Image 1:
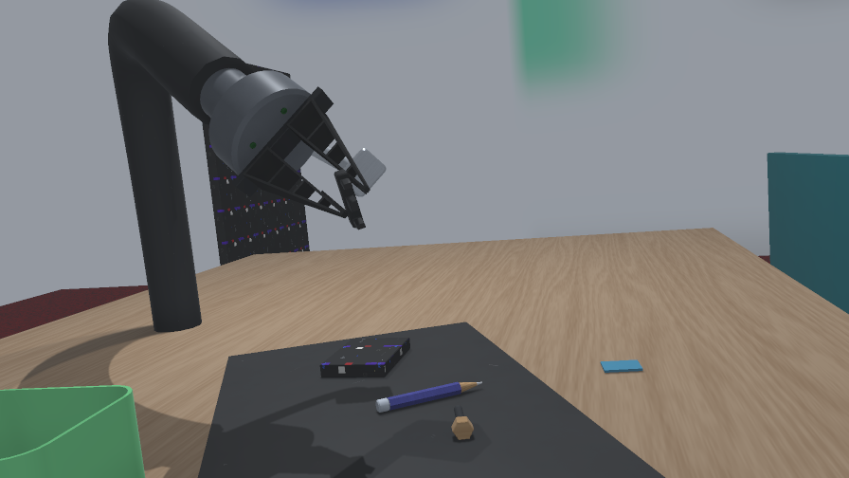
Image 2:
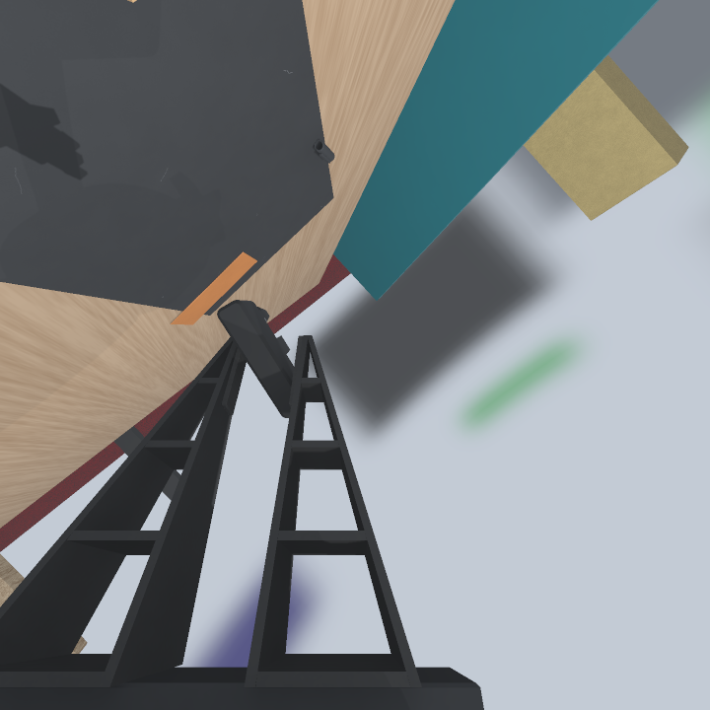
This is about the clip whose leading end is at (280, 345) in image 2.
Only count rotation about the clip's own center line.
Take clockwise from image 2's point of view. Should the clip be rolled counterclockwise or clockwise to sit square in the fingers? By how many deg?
clockwise, 30°
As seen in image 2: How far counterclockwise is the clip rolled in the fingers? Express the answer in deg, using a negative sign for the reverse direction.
30
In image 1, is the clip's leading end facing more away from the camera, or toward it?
toward
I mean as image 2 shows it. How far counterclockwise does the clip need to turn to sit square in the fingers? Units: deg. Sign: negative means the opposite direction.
-30
